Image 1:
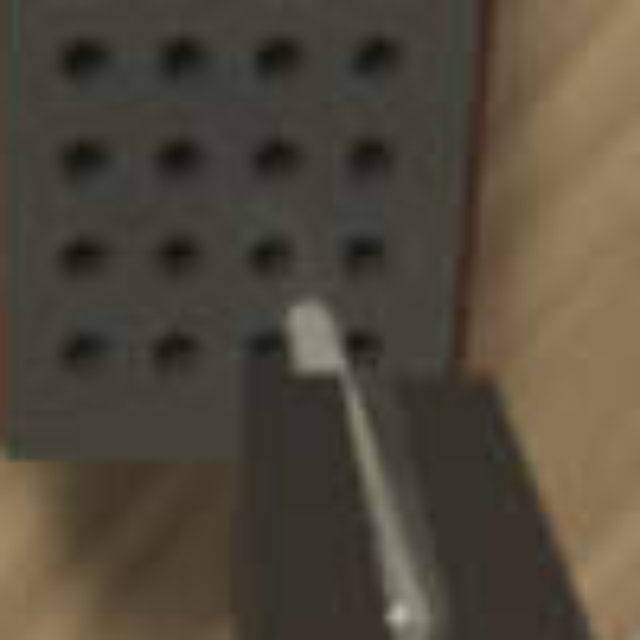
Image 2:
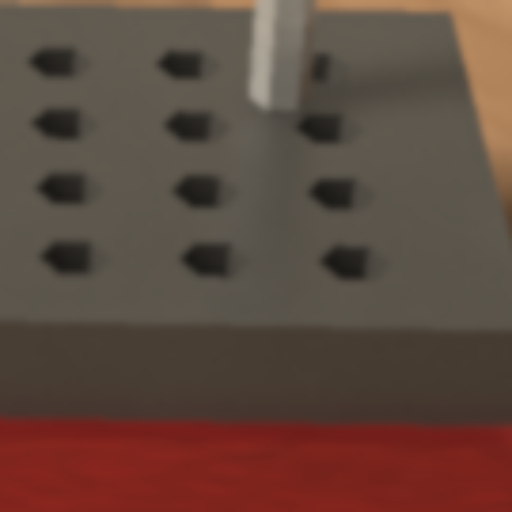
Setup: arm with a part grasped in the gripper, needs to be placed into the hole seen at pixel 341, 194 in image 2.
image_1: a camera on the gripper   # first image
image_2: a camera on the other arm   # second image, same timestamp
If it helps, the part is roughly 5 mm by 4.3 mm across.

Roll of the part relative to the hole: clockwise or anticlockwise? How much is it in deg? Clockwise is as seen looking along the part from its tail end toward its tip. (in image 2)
Can't tell exactly from this view: probably between 3° clockwise and 24° anticlockwise. A closer look or another angle would help.
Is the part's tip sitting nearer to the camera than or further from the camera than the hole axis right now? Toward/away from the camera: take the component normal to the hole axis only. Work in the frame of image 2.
Further
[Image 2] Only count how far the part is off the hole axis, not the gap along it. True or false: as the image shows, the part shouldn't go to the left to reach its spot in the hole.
True
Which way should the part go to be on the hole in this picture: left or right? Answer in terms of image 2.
right
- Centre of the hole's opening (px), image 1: (176, 353)
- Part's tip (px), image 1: (308, 321)
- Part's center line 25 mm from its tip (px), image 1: (332, 403)
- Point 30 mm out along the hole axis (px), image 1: (197, 470)
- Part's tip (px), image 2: (279, 98)
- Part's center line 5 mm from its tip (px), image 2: (283, 45)
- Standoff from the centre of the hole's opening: 0.3 mm
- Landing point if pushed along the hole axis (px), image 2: (279, 101)
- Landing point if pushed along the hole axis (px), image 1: (308, 320)
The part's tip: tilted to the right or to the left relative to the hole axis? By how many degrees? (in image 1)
1° right
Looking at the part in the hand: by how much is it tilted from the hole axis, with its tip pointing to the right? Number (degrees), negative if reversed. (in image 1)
1
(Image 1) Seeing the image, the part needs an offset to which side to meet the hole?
The left
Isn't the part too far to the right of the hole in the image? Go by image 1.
Yes
